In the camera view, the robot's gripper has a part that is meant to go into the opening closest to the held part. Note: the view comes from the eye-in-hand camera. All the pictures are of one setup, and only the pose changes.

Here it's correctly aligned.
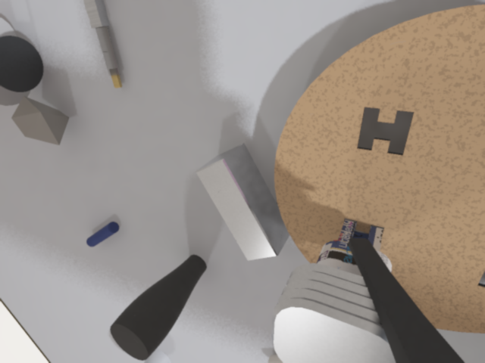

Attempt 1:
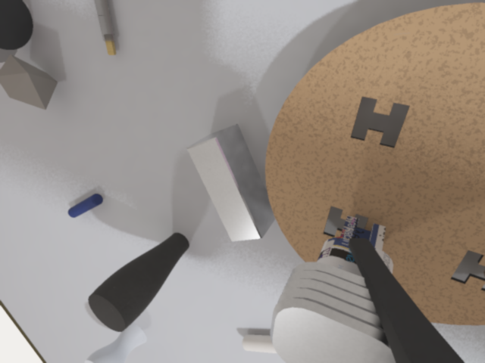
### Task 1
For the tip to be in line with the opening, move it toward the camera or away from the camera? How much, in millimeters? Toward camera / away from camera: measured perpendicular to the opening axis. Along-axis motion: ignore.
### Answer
0 mm
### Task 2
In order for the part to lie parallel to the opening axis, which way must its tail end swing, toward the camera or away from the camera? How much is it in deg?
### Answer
toward, 2°
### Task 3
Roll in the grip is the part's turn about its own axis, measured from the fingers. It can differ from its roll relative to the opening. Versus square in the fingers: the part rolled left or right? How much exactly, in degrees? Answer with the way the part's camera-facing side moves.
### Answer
right, 4°
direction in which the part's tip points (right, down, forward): [0.45, -0.46, 0.77]

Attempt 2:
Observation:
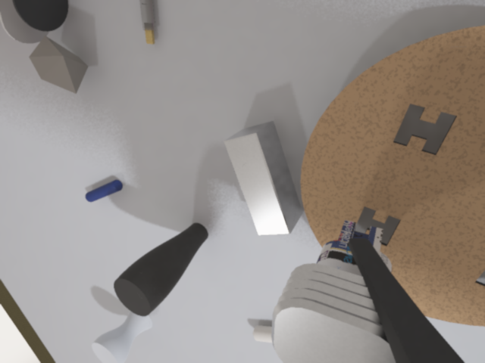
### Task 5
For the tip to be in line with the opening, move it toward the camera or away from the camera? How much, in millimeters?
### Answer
away, 1 mm
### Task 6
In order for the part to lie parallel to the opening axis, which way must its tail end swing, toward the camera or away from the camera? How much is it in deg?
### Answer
toward, 1°
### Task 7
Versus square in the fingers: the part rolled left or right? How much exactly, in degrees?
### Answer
0°
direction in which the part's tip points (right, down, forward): [0.44, -0.43, 0.79]
